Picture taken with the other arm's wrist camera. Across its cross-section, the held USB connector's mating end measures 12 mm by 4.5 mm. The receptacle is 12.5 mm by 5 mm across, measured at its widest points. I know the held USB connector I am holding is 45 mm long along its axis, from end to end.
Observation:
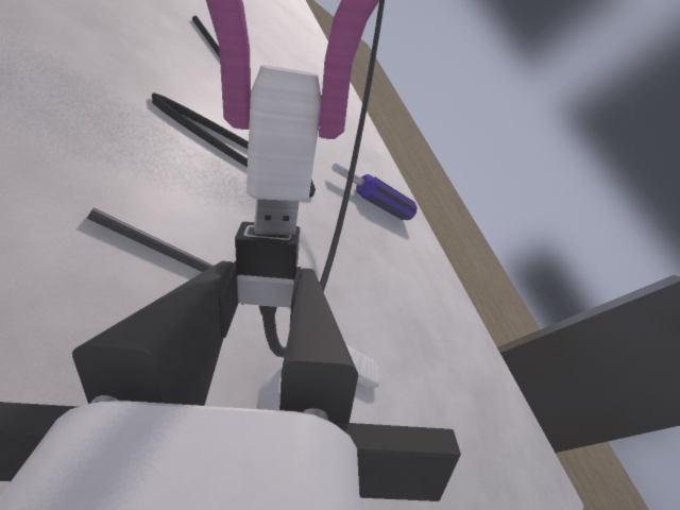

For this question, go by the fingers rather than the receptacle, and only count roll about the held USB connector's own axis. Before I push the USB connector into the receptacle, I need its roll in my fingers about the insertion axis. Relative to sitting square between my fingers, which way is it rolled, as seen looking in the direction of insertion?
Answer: Counterclockwise
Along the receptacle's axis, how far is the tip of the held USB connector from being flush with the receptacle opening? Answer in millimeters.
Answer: 0.6 mm
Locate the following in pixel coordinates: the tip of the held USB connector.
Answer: (274, 231)
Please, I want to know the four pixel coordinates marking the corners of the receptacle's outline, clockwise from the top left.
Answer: (249, 226), (290, 230), (288, 238), (246, 234)
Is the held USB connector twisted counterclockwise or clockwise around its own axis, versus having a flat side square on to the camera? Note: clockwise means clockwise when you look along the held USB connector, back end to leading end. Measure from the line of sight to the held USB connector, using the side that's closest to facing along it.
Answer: counterclockwise
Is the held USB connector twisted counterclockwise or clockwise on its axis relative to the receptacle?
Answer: counterclockwise
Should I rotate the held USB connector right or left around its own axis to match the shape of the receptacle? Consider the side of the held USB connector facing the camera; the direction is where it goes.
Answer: left
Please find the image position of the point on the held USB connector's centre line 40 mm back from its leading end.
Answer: (287, 91)
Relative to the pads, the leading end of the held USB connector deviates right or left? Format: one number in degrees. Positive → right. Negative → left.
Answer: -4
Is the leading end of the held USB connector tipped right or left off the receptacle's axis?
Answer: left
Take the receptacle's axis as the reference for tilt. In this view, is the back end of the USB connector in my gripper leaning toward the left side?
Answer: No
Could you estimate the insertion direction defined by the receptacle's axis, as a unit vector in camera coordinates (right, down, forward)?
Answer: [-0.11, 0.83, 0.55]
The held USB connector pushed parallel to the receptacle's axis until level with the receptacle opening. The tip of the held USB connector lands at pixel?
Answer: (274, 232)
